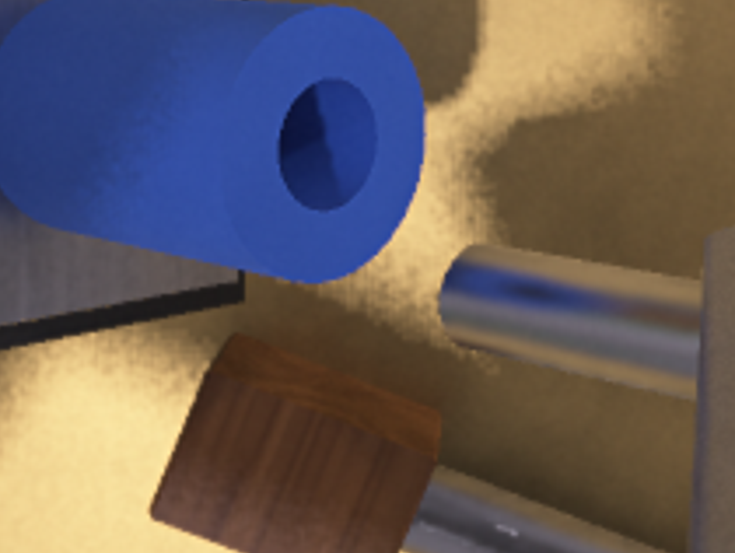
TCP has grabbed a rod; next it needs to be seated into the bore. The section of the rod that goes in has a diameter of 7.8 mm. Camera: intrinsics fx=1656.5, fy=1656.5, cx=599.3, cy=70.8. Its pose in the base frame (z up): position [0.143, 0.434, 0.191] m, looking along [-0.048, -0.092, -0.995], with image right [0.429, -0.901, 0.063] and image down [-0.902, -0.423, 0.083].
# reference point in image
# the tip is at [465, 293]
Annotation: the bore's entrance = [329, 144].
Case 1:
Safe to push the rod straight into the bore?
No. Move the rod 9 mm toward the top of the picture and 15 mm toward the viewer. Then push it straight in.

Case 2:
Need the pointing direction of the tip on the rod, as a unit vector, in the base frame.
[-0.31, 0.68, -0.66]

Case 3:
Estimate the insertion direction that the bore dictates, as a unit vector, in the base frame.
[-0.30, 0.69, -0.66]

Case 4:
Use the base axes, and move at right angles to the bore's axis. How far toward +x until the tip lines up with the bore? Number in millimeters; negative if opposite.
8

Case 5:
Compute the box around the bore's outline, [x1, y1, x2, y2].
[278, 78, 376, 211]

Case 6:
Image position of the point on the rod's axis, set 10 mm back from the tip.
[570, 314]

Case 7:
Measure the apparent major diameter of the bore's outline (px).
133

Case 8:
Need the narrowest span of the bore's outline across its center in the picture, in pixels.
97

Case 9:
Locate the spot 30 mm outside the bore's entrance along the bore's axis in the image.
[694, 197]

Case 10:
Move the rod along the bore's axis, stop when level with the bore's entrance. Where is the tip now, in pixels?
[453, 290]

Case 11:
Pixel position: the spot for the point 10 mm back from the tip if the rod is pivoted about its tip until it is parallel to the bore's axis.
[570, 315]

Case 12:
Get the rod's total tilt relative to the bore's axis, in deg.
0.3
